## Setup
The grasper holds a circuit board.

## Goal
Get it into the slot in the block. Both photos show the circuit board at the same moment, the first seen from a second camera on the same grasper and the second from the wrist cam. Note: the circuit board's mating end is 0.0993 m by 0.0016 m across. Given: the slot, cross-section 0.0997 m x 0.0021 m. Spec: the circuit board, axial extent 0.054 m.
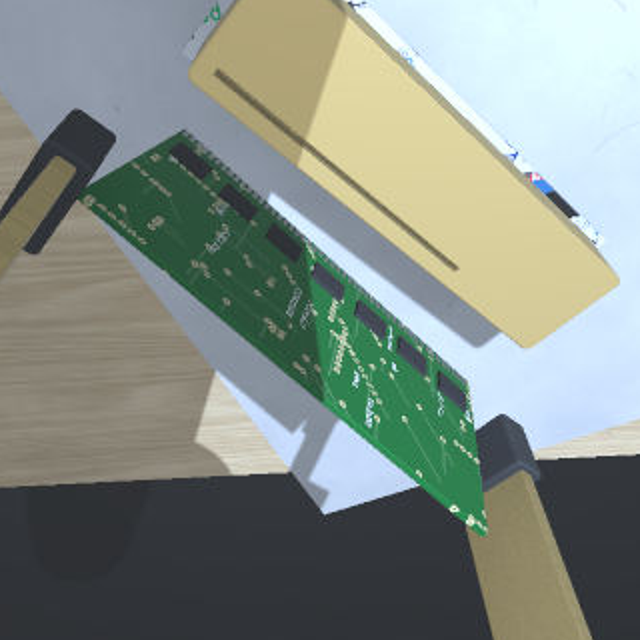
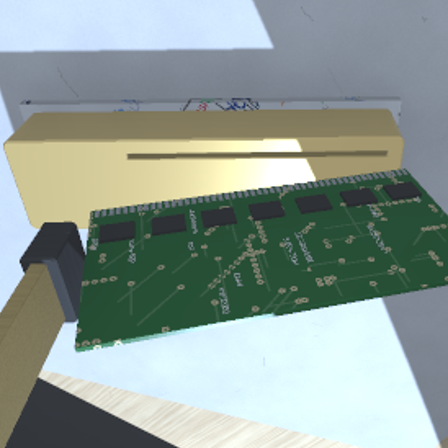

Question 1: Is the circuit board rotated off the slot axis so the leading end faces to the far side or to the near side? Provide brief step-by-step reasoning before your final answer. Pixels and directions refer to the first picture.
Leading end at [332, 264]
50 mm back along its center line: [300, 366]
If it were straight, that would be at [343, 401]
The difference has a component of 34.3 px to the near side
At about 3.89 px/mm, that's 34.3 / 3.89 = 8.8 mm
Its back end leans asin(8.8 / 50) = 10° that way, so its leading end points to the far side
So: far side

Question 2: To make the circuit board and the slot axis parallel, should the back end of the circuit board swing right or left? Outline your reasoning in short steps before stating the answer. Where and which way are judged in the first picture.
Leading end at [332, 264]
50 mm back along its center line: [300, 366]
If it were straight, that would be at [343, 401]
The difference has a component of 38.3 px left
At about 5.25 px/mm, that's 38.3 / 5.25 = 7.3 mm
Its back end leans asin(7.3 / 50) = 8° that way, so its leading end points right
So: right

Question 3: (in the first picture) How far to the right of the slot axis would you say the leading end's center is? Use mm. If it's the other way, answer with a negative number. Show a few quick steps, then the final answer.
Leading end at [332, 264], slot at [348, 181]
Gap along the axis ≈ 39.5 mm
Pushed straight in, it lands at [327, 196]
Its miss has a component of 22.7 px left
Scale that way ≈ 3.26 px/mm
Offset = 22.7 / 3.26 = 7.0 mm
So: -7.0

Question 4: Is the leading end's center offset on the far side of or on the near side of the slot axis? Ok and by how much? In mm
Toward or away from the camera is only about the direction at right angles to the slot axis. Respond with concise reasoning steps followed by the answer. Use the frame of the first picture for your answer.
The first picture: leading end at [332, 264], slot at [348, 181]
The second picture: leading end at [256, 190], slot at [257, 155]
Let g be the gap along the axis, d the offset away from the first picture's camera, and s the offset to the right in the first picture
s ≈ -7.0 mm
In the first picture it looks 20.1 mm out along the axis: 0.42 g + 0.91 d + 0.04 s = 20.1
In the second picture it looks 10.8 mm out along the axis: 0.45 g - 0.51 d + 0.73 s = 10.8
Solving: g = 39.9 mm, d = 4.0 mm
So: far side, 4.0 mm

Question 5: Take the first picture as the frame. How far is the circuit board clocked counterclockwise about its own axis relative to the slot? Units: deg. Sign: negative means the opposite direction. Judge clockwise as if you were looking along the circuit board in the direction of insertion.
0
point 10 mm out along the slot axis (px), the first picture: [350, 195]
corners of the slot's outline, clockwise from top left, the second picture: [132, 154], [381, 151], [381, 156], [133, 159]
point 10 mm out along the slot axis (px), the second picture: [256, 167]
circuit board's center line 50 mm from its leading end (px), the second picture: [297, 298]
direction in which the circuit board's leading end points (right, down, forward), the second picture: [-0.23, -0.57, 0.79]
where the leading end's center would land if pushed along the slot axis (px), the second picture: [260, 136]
